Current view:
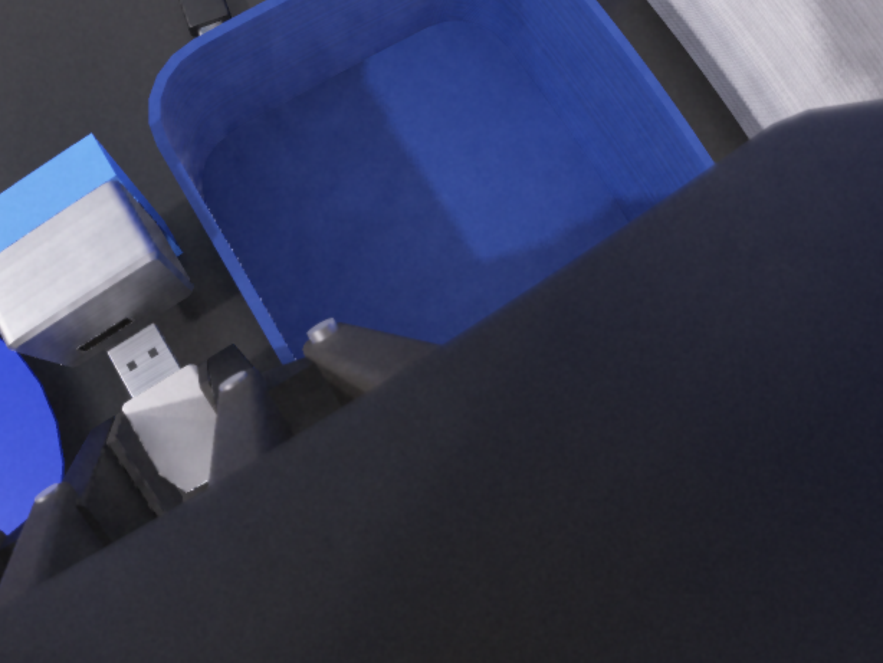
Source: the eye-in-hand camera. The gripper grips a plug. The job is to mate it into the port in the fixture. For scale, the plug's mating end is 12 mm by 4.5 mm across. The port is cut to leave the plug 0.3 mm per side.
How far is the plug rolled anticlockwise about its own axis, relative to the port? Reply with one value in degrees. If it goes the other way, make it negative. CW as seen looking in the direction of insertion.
-2

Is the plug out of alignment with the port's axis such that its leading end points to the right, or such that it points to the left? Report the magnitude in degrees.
0°

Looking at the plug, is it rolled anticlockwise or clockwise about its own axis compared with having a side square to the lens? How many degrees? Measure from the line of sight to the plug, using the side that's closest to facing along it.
8° anticlockwise

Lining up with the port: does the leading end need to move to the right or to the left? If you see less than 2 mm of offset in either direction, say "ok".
Left

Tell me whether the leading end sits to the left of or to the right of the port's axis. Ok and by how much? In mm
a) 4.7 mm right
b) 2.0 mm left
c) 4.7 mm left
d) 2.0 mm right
a

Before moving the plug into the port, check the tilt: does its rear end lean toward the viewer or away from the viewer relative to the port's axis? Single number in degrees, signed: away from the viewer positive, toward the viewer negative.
0
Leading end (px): (132, 338)
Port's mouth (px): (105, 334)
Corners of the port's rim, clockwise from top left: (77, 348), (126, 317), (133, 321), (85, 351)
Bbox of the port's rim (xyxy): [77, 317, 133, 351]
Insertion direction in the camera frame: [-0.51, -0.84, 0.17]
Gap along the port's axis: 3.2 mm
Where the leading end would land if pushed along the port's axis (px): (125, 325)
